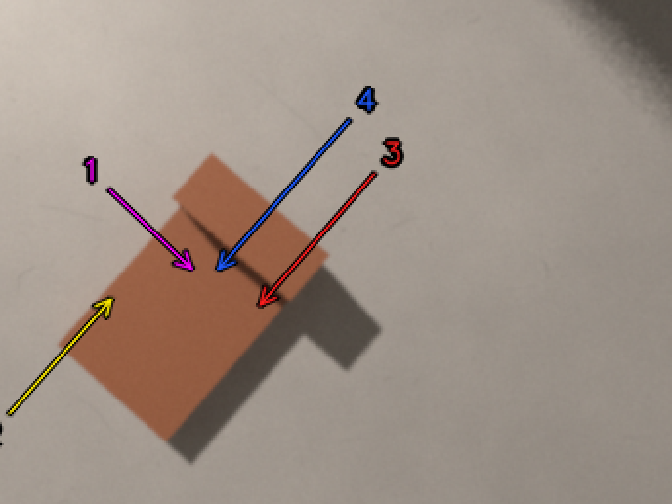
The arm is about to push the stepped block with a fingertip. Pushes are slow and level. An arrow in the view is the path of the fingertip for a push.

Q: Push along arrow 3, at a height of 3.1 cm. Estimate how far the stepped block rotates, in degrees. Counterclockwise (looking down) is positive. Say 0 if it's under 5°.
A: -22
